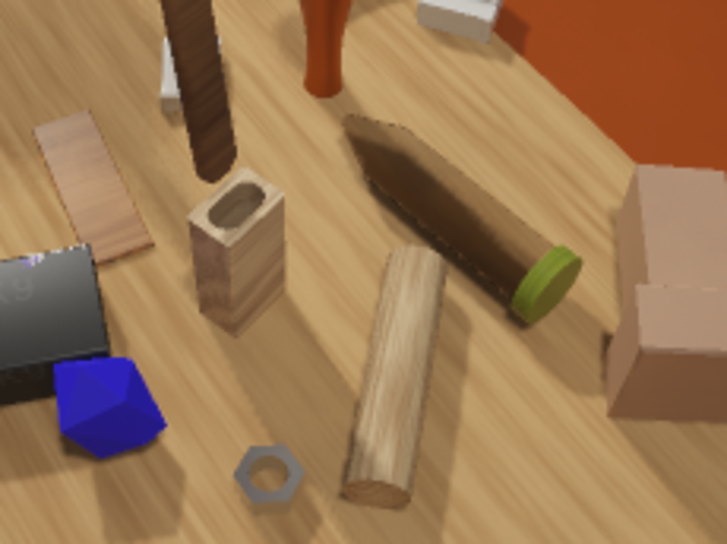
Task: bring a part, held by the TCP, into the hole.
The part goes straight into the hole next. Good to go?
Not yet. Swing the part's rear end 5° to the right and 6° nearer to the camera, pivoting on its lower end. Move the part 3.9 mm to the right and 4.1 mm nearer to the camera. Then push it straight in.

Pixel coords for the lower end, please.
(219, 174)

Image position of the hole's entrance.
(236, 205)

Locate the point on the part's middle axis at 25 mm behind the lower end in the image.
(204, 101)

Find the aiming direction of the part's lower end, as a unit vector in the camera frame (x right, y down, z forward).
[0.07, 0.72, 0.69]

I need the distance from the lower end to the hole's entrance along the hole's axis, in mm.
8.2 mm

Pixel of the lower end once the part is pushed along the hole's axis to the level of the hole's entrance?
(220, 194)

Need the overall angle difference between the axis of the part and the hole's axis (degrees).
8°
